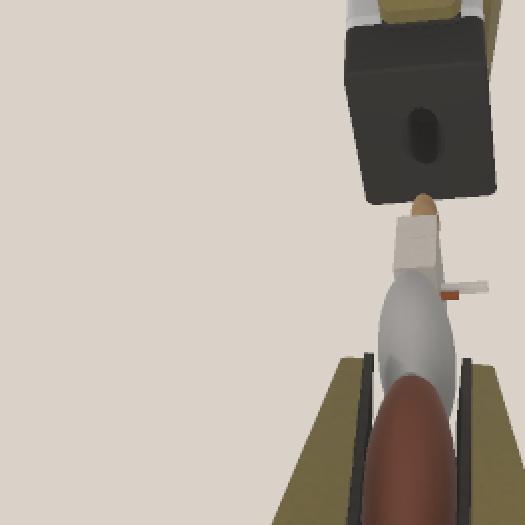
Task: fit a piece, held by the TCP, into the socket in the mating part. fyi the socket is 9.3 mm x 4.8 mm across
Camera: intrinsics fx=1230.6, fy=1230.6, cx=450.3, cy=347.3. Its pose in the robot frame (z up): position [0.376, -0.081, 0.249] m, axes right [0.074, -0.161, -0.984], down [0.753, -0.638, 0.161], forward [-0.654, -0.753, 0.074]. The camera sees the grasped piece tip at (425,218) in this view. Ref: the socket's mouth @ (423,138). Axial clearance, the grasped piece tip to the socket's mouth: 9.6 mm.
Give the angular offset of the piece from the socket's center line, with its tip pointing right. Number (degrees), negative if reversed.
3
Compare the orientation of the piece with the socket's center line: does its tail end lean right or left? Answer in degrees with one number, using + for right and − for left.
-3
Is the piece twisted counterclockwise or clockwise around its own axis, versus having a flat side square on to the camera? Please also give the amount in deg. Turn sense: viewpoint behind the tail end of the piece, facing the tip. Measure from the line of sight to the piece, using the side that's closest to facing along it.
Counterclockwise, 8°
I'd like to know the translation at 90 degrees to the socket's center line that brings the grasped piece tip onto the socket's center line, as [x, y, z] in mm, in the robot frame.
[0.0, 4.9, -0.8]
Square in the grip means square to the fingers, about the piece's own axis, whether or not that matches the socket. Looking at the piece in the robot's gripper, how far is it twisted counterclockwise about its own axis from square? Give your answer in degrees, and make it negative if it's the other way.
8
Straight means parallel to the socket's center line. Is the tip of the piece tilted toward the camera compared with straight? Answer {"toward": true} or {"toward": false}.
{"toward": false}
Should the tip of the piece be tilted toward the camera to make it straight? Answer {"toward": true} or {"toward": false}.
{"toward": true}
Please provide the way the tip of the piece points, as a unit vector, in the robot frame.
[-0.99, -0.11, -0.07]
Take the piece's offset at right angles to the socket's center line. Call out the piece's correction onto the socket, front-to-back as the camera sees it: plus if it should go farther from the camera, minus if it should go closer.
-4.9 mm
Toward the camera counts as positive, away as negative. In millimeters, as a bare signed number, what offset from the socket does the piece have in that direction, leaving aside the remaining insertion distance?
-4.9
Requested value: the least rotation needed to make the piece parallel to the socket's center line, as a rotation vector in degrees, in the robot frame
[0, 2, -6]
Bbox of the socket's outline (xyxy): [404, 110, 442, 165]
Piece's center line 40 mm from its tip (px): (412,456)
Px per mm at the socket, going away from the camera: 6.1
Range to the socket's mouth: 16.0 cm
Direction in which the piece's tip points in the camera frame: [0.02, -0.69, 0.73]
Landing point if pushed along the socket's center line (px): (424,167)
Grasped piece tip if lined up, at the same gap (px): (424,189)
